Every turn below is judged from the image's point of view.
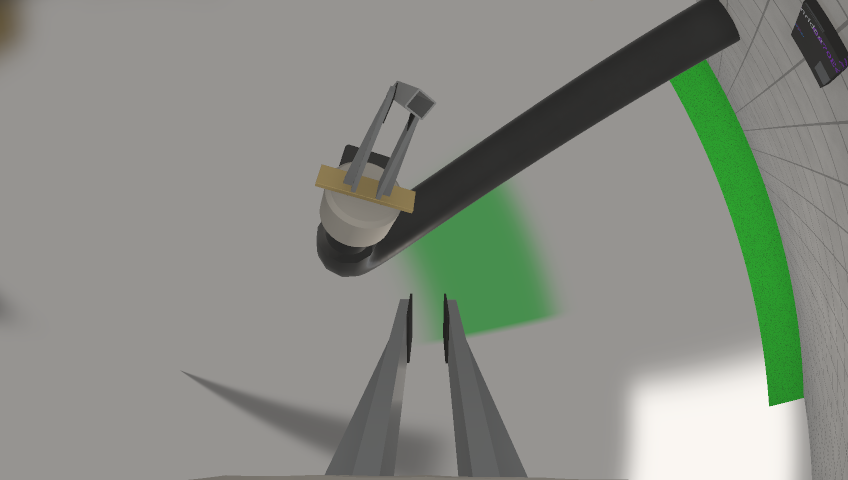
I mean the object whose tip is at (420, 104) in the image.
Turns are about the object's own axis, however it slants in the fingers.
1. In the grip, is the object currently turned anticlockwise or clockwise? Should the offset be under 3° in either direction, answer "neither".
clockwise
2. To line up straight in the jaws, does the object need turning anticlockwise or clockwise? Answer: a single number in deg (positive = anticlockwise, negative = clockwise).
20
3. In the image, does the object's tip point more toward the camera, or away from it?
toward
